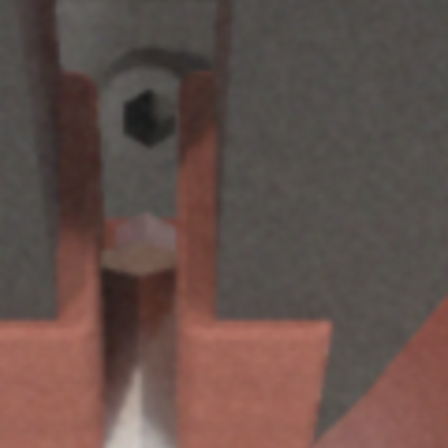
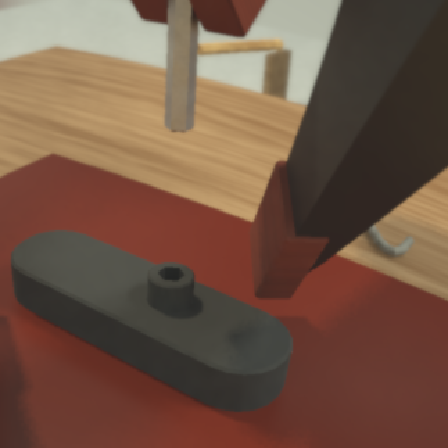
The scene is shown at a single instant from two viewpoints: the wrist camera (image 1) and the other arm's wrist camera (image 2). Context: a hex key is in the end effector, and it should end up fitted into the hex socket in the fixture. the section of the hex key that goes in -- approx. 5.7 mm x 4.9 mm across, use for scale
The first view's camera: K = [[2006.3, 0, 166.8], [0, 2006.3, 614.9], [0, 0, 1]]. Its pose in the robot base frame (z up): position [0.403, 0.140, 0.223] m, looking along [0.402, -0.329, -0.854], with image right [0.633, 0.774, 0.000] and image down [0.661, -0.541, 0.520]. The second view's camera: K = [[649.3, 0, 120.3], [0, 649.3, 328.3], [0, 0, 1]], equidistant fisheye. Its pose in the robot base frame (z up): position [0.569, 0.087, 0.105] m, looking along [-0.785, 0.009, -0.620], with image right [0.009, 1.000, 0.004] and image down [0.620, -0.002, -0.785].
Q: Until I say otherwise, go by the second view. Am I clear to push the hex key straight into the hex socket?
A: Yes. It's lined up and straight, so guide it straight in.
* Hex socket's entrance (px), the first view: [149, 118]
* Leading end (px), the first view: [145, 242]
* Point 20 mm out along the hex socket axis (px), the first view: [147, 186]
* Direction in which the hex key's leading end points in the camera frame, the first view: [0.00, -0.52, 0.85]
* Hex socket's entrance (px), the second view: [171, 273]
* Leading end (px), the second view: [178, 128]
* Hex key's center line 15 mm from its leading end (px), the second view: [182, 53]
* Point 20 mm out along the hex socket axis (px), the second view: [175, 192]
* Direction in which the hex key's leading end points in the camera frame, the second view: [0.00, 0.78, 0.62]
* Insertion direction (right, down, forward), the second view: [0.00, 0.78, 0.62]
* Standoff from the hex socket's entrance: 34.0 mm
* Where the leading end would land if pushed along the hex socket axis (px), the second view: [171, 273]
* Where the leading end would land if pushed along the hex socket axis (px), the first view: [148, 118]
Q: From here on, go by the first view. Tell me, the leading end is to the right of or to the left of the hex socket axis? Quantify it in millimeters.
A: 0.0 mm
